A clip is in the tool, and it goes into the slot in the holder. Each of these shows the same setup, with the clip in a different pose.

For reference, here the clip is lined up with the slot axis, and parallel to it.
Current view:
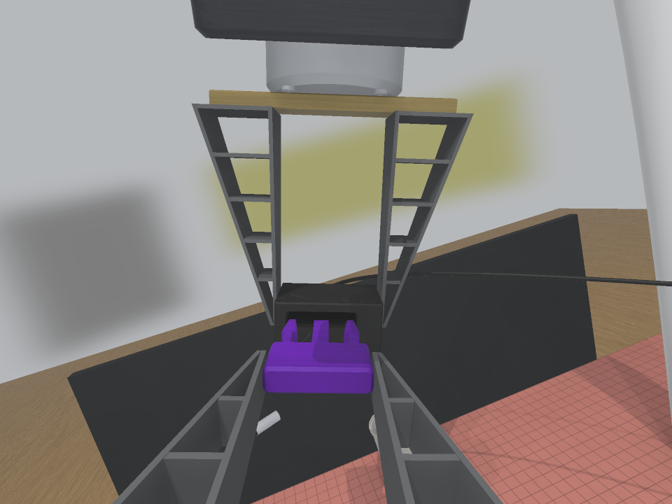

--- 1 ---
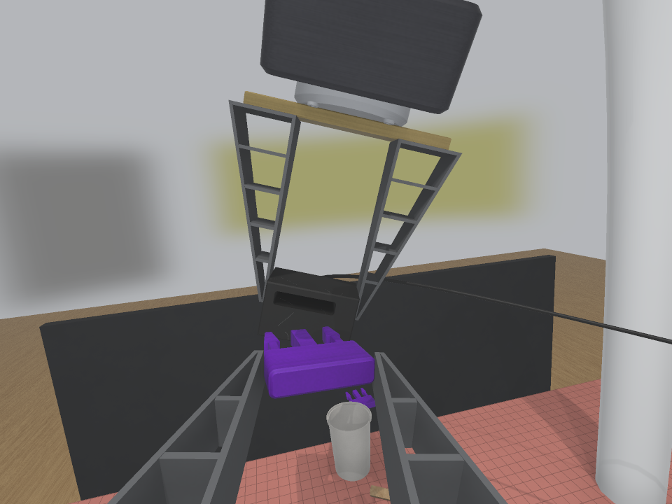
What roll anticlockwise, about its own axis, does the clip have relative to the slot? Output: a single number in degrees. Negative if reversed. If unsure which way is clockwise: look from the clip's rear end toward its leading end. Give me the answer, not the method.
10
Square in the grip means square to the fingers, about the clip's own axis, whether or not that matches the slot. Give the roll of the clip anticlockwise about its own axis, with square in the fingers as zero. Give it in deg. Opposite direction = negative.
1
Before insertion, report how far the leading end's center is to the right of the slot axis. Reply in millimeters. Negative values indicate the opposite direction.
0
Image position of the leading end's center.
(297, 336)

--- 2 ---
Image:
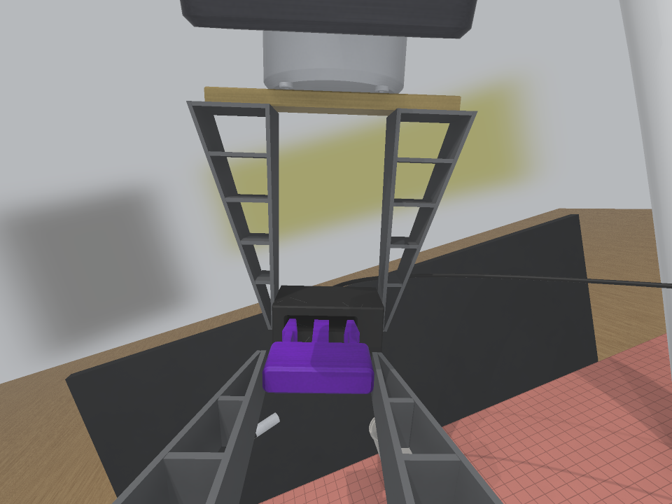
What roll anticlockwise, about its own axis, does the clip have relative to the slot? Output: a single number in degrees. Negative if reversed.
0
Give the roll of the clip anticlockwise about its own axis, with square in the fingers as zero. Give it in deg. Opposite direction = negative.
0
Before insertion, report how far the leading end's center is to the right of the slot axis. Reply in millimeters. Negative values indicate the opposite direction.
0
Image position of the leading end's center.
(321, 325)
